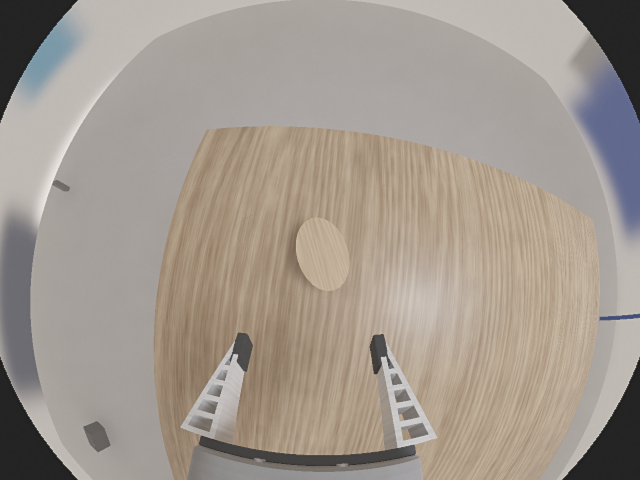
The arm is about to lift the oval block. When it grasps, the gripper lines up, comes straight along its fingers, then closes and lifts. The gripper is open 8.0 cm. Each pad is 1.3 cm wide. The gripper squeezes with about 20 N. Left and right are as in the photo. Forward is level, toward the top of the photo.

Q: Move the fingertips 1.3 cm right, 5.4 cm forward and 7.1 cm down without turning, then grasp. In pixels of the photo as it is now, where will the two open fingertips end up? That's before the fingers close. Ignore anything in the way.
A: (288, 270) and (368, 269)

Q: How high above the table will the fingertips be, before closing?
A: 1.4 cm

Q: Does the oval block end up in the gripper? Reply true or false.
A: true

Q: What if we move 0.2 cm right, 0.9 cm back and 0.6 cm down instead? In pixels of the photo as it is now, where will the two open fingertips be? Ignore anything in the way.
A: (256, 350) and (371, 351)

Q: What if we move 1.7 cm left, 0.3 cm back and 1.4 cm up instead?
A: (219, 345) and (347, 353)
